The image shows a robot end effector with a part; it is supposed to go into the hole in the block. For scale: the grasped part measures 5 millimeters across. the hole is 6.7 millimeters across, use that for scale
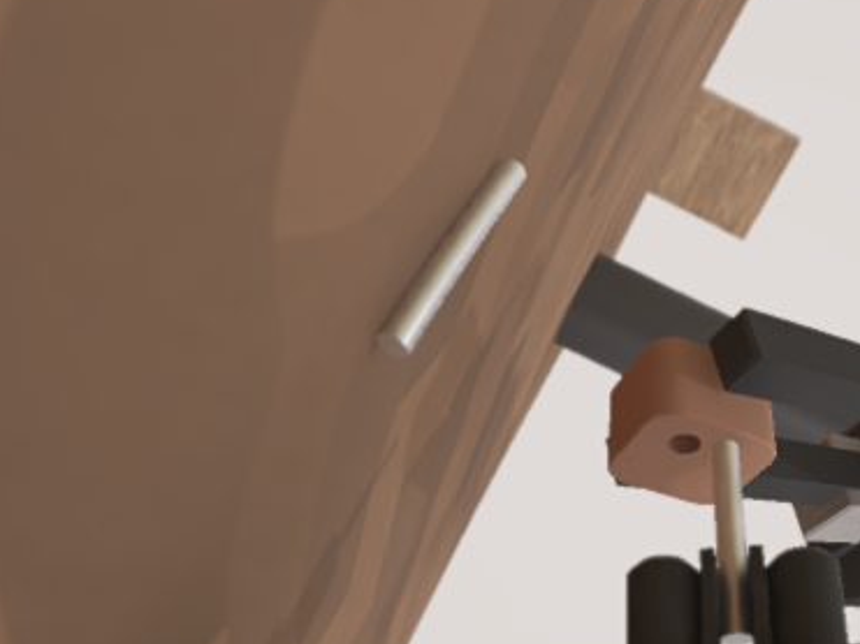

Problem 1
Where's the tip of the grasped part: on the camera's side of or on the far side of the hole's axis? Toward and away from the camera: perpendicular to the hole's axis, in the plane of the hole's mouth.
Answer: Camera's side
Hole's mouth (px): (684, 444)
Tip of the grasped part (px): (724, 448)
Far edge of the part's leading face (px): (724, 456)
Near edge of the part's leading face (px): (724, 439)
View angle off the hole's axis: 54°
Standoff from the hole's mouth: 8.3 mm
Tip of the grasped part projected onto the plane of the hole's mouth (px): (722, 411)
